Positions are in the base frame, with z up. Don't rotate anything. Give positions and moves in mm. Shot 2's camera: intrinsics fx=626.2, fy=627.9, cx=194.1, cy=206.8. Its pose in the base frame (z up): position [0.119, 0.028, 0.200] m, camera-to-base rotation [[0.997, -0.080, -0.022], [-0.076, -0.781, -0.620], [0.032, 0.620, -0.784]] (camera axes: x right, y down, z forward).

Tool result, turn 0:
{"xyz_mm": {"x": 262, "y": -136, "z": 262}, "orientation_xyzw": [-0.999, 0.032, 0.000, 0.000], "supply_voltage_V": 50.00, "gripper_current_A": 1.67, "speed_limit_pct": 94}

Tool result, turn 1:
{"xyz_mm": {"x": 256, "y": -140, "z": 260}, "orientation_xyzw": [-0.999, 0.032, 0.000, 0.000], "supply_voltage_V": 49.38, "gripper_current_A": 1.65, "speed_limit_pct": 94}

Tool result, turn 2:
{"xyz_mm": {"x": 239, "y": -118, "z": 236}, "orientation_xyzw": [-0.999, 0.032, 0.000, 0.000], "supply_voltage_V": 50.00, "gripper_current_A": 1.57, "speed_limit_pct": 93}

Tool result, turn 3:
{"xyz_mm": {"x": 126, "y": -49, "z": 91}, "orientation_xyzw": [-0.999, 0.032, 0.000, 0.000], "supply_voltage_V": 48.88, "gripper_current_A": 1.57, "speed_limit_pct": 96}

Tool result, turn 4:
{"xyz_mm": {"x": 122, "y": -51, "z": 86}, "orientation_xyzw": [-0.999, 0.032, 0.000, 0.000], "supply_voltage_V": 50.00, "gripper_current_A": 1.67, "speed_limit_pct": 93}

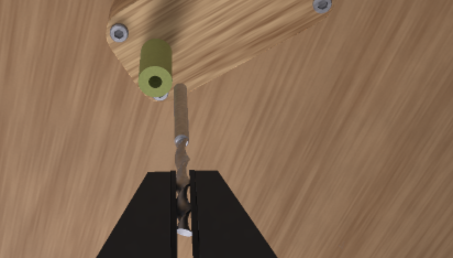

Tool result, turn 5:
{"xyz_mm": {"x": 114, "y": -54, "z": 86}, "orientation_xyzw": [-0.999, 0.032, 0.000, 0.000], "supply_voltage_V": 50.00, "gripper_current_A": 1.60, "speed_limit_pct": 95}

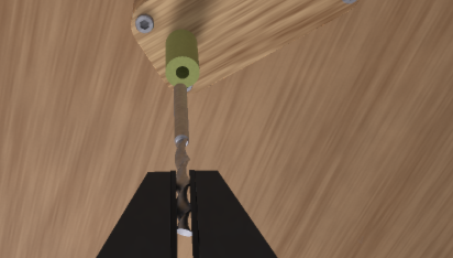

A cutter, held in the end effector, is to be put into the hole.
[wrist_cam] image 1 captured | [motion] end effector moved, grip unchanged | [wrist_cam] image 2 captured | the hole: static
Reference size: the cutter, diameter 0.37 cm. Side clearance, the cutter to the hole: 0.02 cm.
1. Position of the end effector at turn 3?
{"x": 126, "y": -49, "z": 91}
